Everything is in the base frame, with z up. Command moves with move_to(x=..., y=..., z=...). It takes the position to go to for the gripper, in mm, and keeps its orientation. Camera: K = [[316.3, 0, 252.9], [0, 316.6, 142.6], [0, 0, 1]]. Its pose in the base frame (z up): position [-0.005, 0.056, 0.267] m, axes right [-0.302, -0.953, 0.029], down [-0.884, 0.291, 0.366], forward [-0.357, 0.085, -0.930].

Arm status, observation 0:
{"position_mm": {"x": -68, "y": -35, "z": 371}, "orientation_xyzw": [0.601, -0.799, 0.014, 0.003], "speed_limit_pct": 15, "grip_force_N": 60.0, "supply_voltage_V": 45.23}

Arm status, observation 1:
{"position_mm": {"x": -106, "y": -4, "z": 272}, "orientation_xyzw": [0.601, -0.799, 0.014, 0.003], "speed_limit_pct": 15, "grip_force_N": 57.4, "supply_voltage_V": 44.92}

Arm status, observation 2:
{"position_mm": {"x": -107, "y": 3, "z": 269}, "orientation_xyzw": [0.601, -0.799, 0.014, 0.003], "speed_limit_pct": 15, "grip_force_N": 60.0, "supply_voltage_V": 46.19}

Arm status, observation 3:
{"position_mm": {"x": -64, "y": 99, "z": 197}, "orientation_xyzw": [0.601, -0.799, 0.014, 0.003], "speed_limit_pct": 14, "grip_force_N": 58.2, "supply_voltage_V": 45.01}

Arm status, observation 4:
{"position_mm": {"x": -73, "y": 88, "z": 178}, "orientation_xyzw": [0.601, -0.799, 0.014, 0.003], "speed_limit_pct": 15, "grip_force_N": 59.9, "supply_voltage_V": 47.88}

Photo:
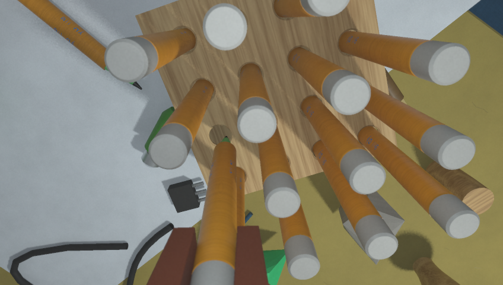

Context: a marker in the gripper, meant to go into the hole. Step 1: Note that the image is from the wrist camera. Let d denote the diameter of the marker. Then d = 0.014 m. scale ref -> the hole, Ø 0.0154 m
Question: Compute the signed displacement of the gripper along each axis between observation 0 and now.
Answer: {"x": -5, "y": 123, "z": -193}

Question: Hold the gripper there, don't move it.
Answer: move_to(x=-73, y=88, z=178)

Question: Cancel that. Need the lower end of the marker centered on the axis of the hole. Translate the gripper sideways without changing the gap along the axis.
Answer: move_to(x=-72, y=93, z=178)
